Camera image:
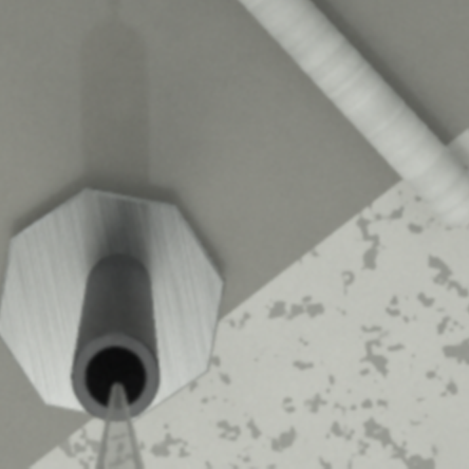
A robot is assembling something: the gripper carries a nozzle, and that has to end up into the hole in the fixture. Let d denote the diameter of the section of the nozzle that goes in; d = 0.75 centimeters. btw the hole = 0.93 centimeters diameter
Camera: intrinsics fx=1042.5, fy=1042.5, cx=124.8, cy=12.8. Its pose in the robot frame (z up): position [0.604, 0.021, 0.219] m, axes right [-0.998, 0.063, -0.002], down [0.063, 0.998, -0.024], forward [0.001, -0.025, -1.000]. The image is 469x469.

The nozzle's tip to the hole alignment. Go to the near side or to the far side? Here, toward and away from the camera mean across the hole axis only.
far side
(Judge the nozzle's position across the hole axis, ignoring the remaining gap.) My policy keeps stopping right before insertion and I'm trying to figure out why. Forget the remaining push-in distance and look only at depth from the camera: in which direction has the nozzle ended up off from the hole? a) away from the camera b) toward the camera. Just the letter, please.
b
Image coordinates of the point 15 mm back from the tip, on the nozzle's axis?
(118, 433)
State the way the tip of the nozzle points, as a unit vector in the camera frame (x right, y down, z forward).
[-0.02, -0.01, 1.00]
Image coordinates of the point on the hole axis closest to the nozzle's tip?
(114, 394)
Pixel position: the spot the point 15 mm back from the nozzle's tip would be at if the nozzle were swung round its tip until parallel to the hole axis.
(116, 429)
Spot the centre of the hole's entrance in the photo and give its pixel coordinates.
(115, 377)
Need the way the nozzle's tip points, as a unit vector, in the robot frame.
[0.02, -0.03, -1.00]
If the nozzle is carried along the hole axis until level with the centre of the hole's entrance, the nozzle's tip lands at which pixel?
(118, 373)
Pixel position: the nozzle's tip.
(117, 389)
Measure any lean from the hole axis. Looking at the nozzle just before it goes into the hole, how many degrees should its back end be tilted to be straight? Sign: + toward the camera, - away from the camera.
+1.9°
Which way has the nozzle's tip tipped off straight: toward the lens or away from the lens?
Toward the lens, by 1.9°.
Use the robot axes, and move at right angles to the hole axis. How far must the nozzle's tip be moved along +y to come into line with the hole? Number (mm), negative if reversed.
0.6
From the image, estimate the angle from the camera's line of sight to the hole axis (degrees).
17.9
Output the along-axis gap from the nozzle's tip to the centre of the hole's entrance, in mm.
7.2
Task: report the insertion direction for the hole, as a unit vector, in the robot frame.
[0.00, 0.00, -1.00]
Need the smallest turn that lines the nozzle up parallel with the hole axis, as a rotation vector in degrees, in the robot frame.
[2, 1, 0]
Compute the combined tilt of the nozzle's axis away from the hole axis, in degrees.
2.2
